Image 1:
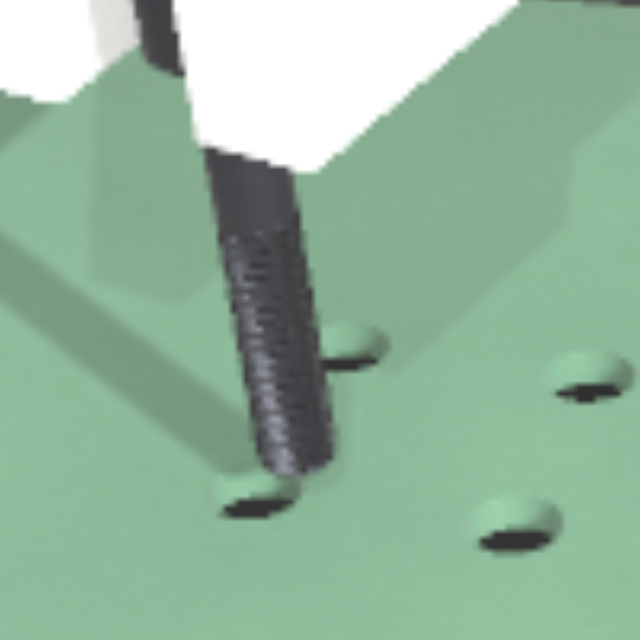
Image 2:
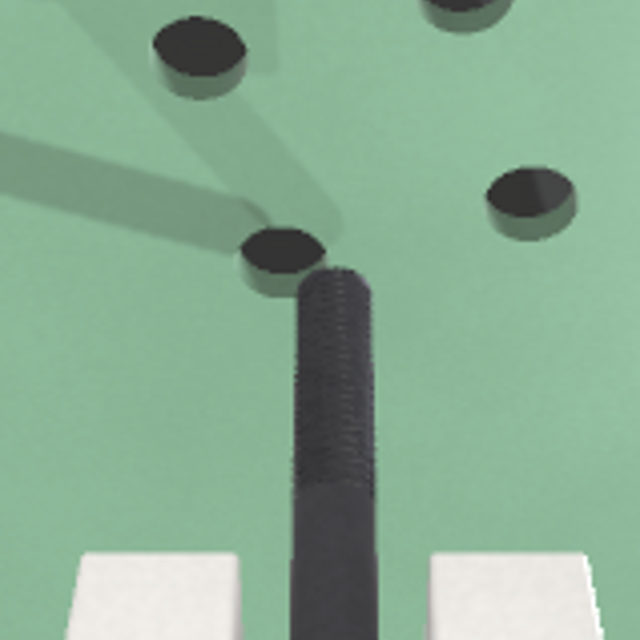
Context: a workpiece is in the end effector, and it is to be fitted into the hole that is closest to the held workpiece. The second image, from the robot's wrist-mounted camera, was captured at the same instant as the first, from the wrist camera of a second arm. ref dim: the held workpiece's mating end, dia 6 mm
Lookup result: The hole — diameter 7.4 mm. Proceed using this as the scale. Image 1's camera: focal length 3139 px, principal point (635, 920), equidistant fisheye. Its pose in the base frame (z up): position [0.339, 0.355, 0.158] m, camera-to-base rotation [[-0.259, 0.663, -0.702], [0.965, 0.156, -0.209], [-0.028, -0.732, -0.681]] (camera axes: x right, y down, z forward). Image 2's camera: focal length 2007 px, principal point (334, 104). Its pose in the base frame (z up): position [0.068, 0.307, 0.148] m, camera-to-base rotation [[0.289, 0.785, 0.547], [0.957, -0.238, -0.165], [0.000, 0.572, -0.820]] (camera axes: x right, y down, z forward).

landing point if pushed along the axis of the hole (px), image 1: (303, 502)
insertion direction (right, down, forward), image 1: [0.03, 0.73, 0.68]

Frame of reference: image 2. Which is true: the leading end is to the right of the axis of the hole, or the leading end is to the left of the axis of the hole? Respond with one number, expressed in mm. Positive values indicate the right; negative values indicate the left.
4

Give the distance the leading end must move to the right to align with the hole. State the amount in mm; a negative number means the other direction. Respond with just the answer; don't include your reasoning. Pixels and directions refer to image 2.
-4

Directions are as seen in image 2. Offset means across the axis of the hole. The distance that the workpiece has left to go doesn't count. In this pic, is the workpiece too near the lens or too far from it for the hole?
Too near

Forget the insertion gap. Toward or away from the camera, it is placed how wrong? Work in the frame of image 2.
Too much toward the camera

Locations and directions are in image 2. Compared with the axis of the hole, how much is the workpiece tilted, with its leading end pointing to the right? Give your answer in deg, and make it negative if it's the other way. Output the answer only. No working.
0
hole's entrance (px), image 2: (281, 263)
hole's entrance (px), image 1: (254, 490)
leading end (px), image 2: (334, 292)
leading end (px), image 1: (298, 454)
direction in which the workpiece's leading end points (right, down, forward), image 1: [0.07, 0.69, 0.72]
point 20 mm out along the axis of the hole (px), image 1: (226, 260)
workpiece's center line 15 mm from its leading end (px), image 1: (269, 287)

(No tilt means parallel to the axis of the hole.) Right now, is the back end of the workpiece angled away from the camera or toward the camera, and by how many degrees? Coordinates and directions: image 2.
Away from the camera, 4 degrees

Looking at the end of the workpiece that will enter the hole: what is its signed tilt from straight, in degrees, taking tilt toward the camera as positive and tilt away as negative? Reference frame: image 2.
4°
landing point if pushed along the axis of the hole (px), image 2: (334, 257)
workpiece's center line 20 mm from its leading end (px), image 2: (334, 495)
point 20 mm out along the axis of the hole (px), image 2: (275, 443)

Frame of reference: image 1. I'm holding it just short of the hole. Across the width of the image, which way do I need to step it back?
To the left.
